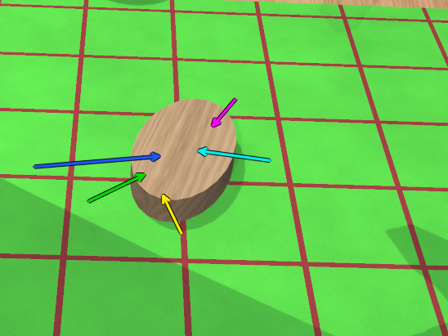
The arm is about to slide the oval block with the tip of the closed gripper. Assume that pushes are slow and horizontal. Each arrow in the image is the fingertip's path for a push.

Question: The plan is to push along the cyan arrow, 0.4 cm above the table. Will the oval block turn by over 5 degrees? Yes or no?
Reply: Yes
